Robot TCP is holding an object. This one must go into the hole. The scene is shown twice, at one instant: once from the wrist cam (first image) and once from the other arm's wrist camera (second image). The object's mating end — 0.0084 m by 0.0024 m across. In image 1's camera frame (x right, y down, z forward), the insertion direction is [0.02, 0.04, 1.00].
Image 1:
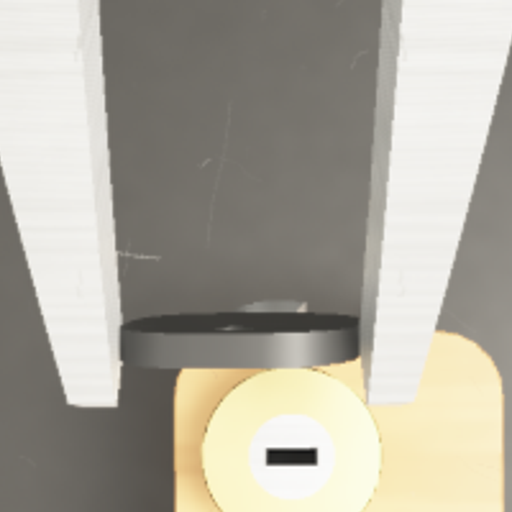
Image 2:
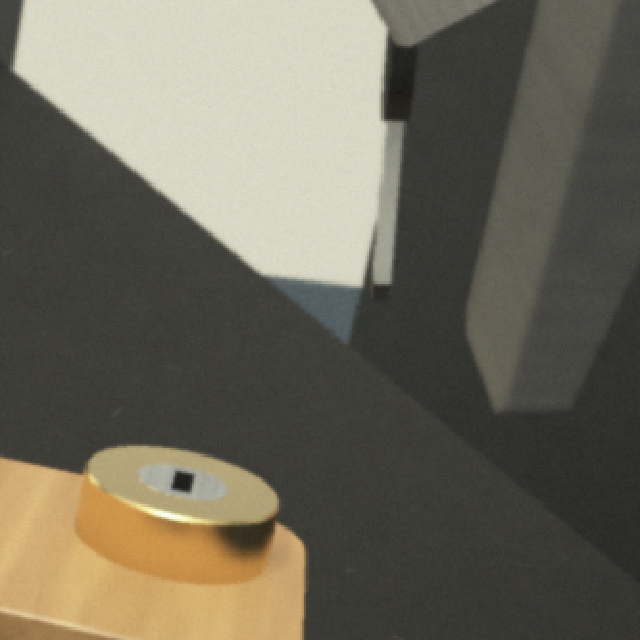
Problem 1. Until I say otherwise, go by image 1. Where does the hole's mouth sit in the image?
x=291, y=456
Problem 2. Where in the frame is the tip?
x=276, y=309
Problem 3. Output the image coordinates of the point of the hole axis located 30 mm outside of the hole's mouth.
x=292, y=473
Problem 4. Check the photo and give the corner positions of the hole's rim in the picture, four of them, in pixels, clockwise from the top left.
x=264, y=447, x=319, y=447, x=319, y=465, x=264, y=466
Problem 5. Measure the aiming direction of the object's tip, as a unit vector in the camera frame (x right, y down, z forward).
[0.11, -0.09, 0.99]
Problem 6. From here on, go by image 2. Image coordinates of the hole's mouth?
x=182, y=481
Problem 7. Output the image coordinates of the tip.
x=379, y=299
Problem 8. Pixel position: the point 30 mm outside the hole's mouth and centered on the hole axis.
x=219, y=297
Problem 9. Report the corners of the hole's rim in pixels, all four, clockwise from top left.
x=175, y=470, x=195, y=474, x=190, y=493, x=170, y=489
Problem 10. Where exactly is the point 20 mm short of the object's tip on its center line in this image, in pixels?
x=390, y=165
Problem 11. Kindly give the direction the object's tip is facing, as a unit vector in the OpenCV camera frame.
[-0.05, 0.99, 0.14]
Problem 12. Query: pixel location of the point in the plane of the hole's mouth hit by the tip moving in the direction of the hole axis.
x=332, y=509
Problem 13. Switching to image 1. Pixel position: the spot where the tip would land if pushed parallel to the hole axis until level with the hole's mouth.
x=278, y=318
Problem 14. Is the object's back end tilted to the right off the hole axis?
no
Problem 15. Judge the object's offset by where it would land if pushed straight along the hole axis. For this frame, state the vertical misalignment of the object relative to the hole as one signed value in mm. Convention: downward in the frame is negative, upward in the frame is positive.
+23 mm
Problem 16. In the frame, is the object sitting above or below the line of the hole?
Above
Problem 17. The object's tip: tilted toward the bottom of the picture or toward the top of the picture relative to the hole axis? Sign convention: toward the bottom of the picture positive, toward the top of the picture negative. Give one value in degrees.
-7
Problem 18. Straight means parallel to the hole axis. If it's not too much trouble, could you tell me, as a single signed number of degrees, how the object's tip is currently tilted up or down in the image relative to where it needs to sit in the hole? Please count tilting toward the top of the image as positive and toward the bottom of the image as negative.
+7°
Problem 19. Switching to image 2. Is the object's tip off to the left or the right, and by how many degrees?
The right, 7°
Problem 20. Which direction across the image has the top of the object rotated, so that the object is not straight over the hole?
Left
